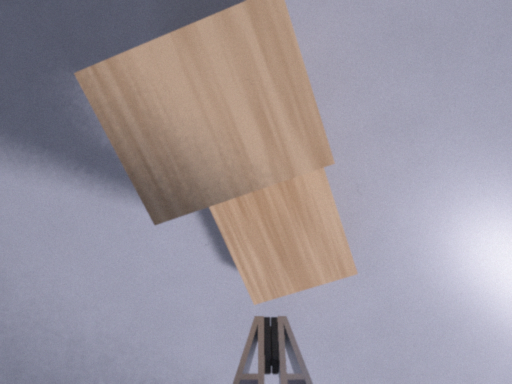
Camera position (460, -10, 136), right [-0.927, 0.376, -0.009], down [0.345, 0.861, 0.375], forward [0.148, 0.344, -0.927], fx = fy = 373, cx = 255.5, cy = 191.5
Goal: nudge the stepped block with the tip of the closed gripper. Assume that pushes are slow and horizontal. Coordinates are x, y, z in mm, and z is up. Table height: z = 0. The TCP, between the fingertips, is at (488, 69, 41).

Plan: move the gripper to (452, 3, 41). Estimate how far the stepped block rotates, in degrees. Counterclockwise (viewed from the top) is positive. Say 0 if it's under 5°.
19
